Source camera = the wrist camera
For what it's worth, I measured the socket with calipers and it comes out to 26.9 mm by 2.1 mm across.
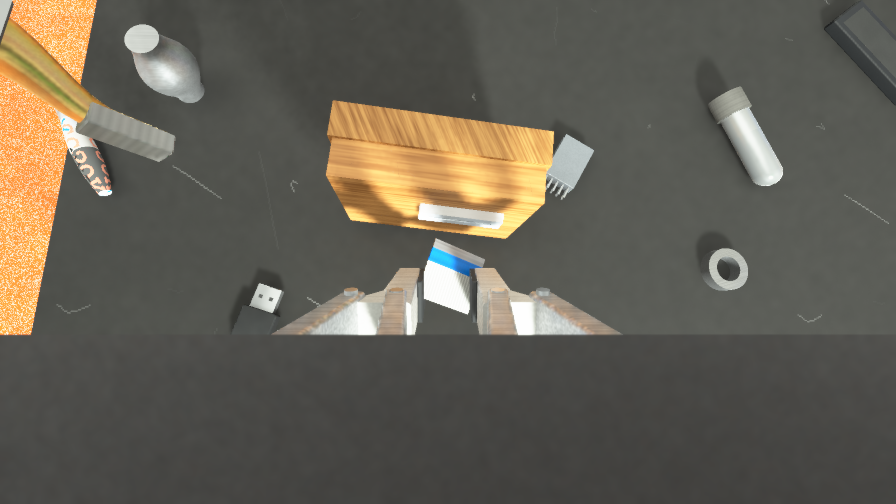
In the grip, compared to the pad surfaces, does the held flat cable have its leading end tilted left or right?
Right
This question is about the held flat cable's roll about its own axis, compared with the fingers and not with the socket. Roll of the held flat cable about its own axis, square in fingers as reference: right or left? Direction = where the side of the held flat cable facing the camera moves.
Right
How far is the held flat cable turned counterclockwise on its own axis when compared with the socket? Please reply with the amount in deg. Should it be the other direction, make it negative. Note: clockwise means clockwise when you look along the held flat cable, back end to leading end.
-20.3
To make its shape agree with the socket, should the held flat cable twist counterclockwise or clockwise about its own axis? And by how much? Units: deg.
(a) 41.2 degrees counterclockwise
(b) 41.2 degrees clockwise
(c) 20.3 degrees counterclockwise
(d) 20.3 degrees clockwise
c
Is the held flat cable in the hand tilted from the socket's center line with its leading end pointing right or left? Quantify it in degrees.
12.3 degrees right
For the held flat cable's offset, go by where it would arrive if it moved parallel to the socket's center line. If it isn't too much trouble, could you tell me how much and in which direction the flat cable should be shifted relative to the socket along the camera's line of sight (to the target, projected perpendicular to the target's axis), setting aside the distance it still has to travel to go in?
5.0 mm toward the camera
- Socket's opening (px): x=459, y=220
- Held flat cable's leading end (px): x=460, y=249
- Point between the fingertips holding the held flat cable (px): x=447, y=286
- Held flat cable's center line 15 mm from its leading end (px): x=450, y=281
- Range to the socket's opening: 17.5 cm
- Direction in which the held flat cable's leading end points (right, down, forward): [0.31, -0.93, 0.20]
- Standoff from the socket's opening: 11.5 mm
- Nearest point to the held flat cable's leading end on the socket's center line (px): x=457, y=246
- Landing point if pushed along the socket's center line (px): x=463, y=224
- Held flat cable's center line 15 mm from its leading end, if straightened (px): x=457, y=282
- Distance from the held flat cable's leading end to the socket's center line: 5.2 mm
